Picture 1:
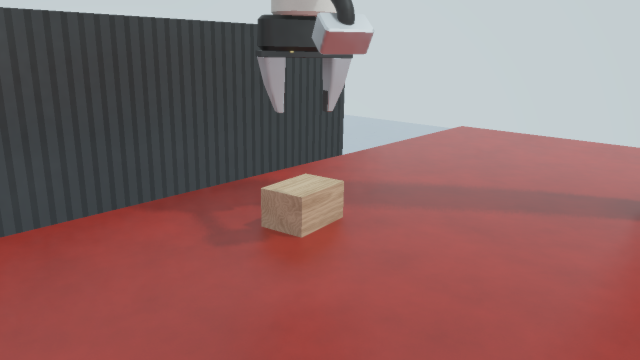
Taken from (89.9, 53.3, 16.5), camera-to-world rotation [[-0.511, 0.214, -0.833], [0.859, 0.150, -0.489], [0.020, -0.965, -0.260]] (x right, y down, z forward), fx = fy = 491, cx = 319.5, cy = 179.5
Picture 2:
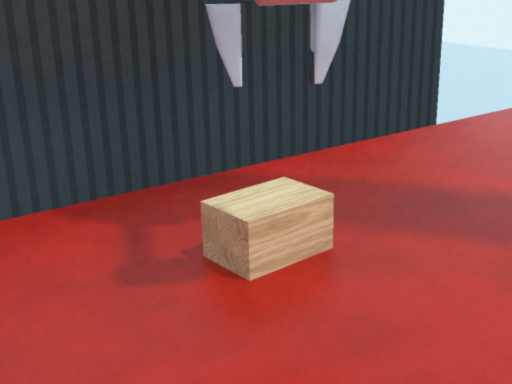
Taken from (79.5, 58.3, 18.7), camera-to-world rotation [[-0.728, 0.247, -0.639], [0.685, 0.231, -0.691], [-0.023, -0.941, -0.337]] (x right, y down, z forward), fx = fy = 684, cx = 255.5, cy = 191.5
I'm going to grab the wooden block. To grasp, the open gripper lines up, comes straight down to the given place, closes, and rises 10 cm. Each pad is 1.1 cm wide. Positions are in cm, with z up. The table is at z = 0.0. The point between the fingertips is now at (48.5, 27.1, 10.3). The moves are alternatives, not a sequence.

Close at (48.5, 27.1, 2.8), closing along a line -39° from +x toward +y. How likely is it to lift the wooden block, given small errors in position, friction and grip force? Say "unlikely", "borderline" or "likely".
unlikely

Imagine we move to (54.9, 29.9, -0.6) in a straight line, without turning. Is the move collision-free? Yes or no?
No
